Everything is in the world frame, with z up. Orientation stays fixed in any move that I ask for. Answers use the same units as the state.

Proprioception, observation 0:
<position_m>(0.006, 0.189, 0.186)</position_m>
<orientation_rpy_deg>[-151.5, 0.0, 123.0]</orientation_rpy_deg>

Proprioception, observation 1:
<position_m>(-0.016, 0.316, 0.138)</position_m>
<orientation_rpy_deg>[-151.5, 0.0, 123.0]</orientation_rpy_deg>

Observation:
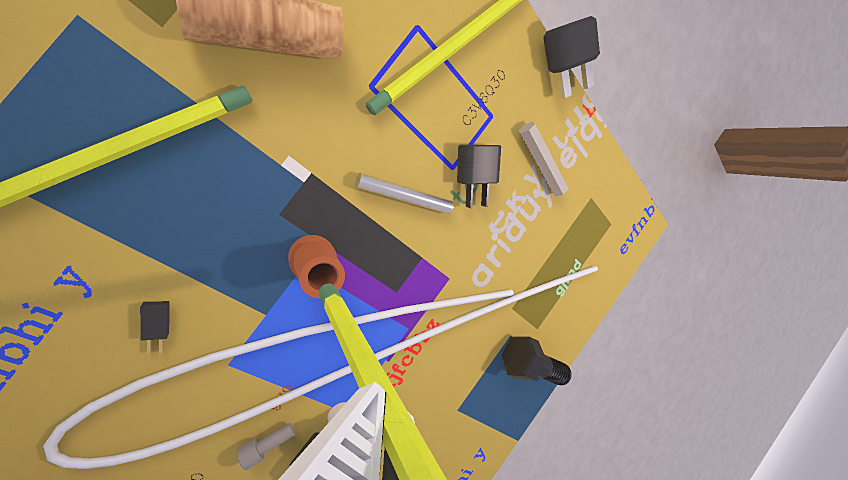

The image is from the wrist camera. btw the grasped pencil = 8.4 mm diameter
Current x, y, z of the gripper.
(-0.016, 0.316, 0.138)
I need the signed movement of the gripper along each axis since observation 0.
(-0.022, 0.127, -0.048)
